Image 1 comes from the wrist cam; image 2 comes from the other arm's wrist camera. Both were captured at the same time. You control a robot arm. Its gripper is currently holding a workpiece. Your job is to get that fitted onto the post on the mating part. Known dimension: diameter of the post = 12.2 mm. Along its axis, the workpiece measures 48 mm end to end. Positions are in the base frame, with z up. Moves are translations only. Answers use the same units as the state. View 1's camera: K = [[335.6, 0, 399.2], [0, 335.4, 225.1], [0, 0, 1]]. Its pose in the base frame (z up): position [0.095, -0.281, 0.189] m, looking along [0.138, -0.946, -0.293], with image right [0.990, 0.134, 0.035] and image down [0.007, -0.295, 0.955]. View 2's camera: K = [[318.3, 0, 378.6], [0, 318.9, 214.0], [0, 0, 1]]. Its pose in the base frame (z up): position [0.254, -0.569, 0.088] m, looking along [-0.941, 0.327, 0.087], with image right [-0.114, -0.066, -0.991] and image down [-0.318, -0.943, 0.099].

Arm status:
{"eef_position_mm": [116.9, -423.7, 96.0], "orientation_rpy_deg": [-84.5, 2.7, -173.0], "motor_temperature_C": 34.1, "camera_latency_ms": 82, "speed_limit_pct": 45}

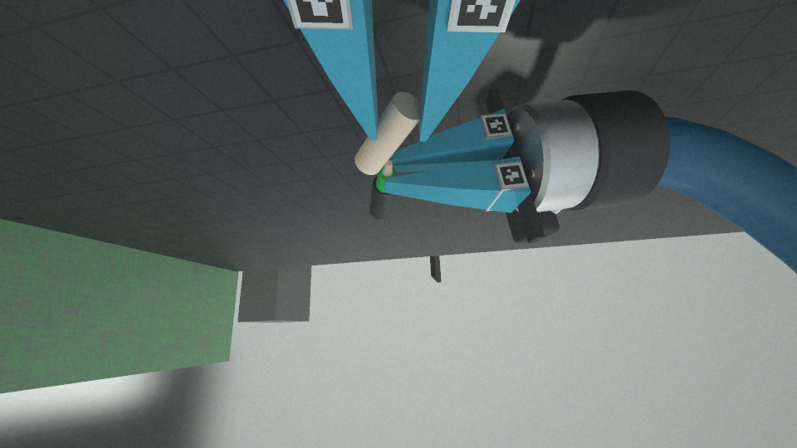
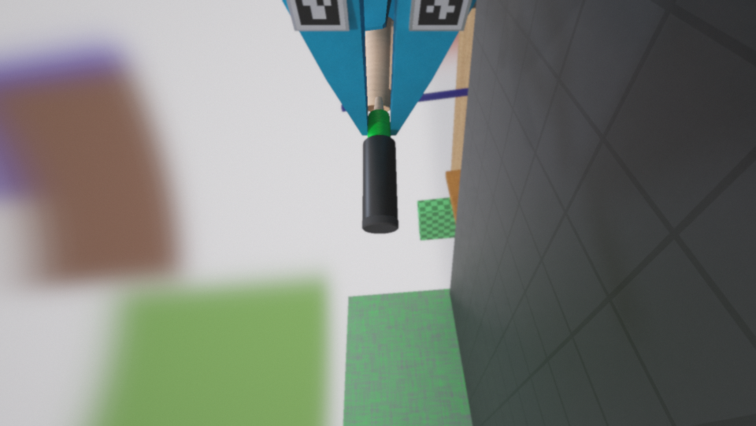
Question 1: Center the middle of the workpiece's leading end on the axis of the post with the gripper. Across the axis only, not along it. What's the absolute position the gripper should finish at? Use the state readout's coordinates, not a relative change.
[129.5, -423.7, 93.5]
